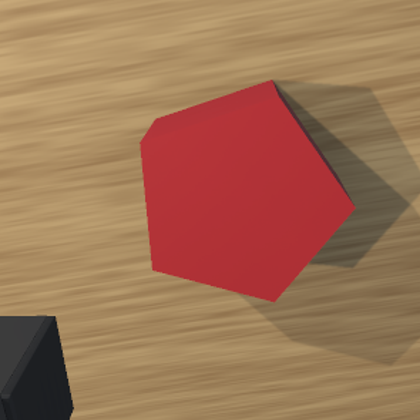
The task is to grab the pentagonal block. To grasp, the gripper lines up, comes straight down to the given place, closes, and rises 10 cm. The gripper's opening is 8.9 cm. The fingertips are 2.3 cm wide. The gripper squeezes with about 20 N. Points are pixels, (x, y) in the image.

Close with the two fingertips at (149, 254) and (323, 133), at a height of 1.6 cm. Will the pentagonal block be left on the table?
No.
